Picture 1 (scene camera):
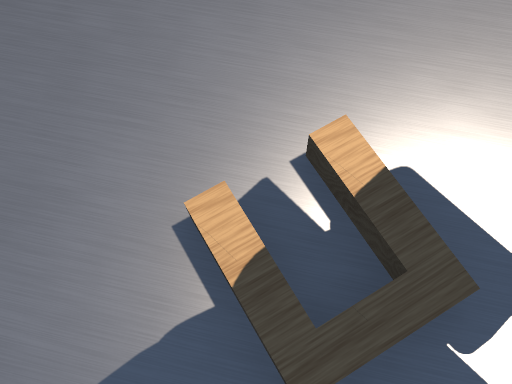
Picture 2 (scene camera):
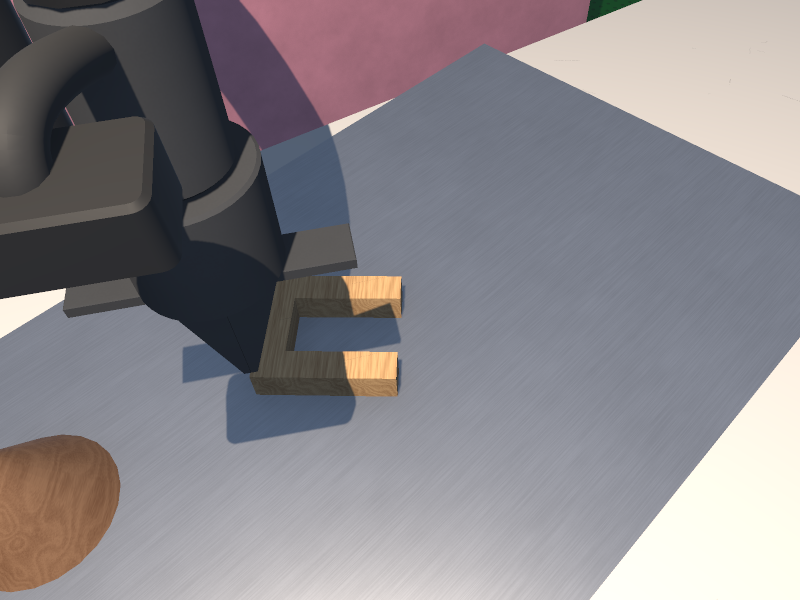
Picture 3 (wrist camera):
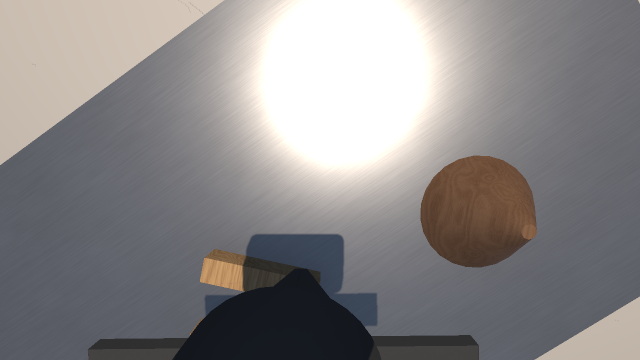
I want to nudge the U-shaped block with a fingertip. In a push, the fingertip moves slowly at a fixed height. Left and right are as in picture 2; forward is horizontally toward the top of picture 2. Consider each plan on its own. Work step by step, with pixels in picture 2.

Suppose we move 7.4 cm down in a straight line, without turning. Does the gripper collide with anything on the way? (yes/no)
Path of the gripper's tip: [250, 363] to [278, 433]
Height above the table: 6.3 cm to -1.1 cm
After 6.3 cm, a finger hits the table at [280, 431].
Answer: yes

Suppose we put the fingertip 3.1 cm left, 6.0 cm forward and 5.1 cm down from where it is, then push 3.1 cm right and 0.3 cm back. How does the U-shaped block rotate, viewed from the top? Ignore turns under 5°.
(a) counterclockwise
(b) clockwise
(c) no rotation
Center of mass: [321, 333]
Path: [231, 327] to [282, 329]
The line of the push goes through the center of mass.
That leaves almost no lever to turn it.
Answer: c
